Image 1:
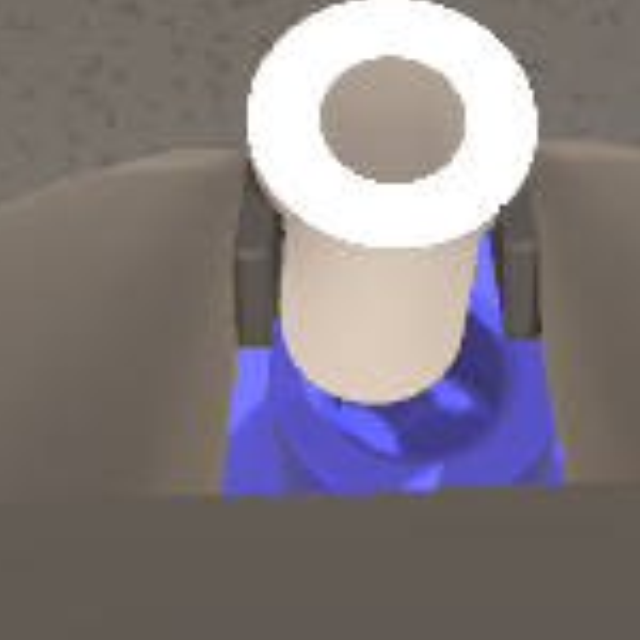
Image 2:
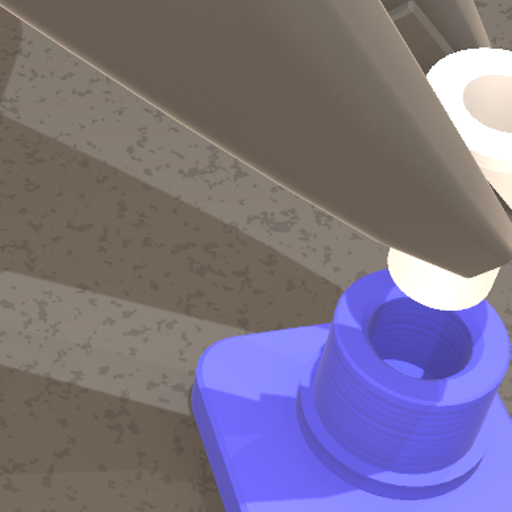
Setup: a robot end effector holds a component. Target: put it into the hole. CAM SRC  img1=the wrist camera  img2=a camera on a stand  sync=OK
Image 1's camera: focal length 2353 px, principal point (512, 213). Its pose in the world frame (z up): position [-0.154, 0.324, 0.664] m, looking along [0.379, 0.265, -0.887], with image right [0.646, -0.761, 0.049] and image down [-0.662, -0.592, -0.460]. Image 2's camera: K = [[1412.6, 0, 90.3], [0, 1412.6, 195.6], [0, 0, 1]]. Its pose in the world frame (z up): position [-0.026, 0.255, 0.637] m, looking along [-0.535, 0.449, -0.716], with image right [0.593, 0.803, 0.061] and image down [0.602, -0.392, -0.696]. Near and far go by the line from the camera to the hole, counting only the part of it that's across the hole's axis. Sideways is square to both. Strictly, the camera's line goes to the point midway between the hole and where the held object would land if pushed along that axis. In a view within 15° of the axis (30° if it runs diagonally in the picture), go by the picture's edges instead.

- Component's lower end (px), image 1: (372, 319)
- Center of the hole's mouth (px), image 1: (417, 368)
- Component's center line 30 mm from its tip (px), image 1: (391, 133)
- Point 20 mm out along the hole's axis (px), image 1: (421, 262)
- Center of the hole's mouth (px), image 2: (422, 331)
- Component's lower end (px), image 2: (440, 268)
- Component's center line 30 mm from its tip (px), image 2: (499, 114)
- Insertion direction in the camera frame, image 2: [-0.06, 0.70, 0.72]
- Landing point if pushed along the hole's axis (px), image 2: (424, 312)
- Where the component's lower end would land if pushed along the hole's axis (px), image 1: (373, 367)
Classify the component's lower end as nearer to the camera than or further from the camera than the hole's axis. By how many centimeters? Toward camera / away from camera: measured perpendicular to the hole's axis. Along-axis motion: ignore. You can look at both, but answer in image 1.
0.00 cm
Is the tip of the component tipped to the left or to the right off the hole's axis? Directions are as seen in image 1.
Left
